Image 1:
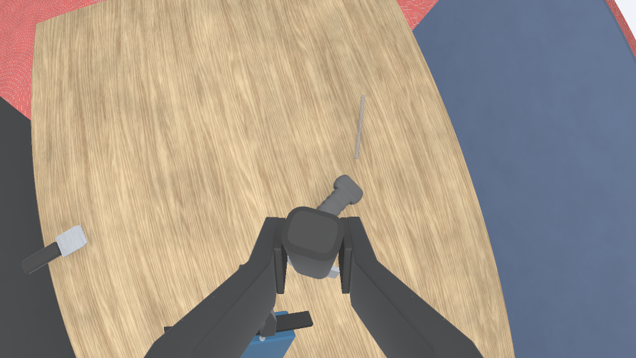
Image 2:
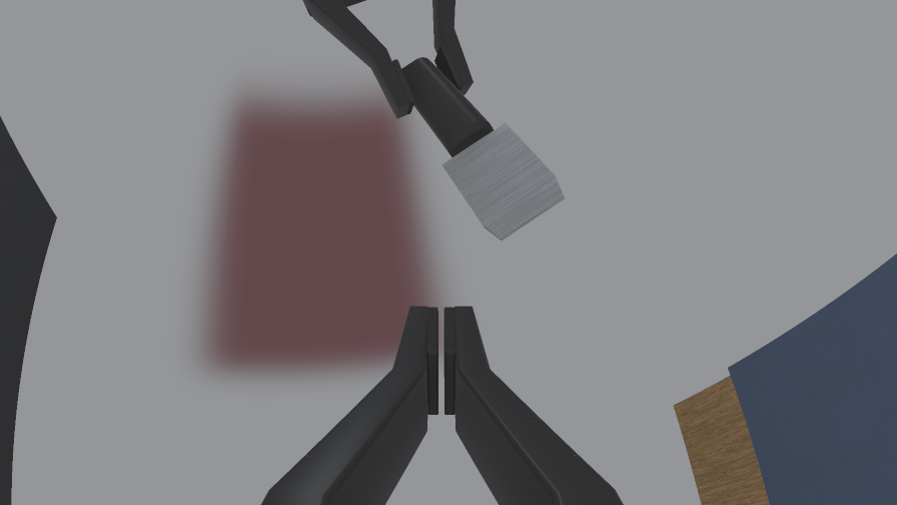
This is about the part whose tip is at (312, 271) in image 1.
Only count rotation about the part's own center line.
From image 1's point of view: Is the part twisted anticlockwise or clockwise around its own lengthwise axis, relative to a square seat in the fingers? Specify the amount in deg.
Clockwise, 17°

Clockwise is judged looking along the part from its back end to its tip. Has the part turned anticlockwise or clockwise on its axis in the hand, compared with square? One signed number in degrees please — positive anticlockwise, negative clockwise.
-17

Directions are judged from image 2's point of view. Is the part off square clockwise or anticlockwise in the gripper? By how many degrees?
Anticlockwise, 17°

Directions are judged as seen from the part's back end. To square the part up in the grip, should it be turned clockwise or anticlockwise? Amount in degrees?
Anticlockwise, 17°
